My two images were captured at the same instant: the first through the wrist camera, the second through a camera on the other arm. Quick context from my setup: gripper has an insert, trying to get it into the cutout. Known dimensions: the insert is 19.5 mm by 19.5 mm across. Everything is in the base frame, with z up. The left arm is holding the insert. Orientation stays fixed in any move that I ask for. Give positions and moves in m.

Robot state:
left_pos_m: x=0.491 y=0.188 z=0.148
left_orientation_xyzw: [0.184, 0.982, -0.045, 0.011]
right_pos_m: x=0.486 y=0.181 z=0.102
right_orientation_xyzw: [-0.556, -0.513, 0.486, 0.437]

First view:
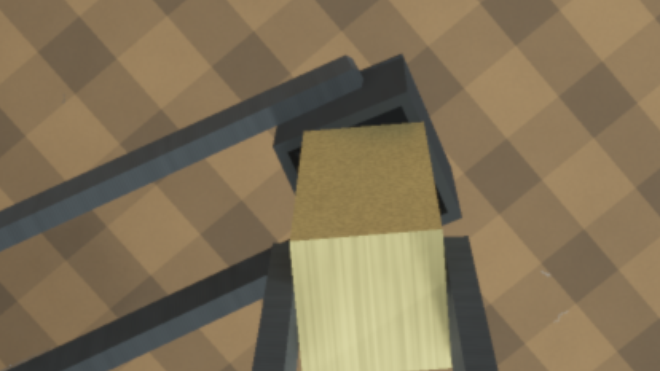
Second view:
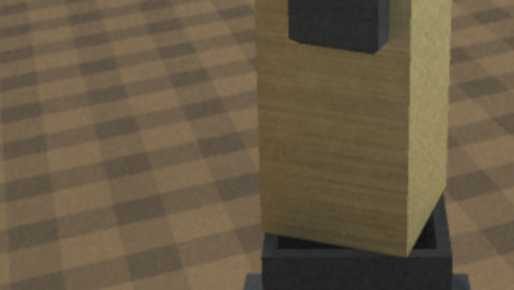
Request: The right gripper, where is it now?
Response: x=0.486 y=0.181 z=0.102
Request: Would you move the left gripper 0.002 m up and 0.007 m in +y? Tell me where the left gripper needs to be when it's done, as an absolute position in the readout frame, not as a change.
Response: x=0.491 y=0.195 z=0.150
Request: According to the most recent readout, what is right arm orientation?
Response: [-0.556, -0.513, 0.486, 0.437]
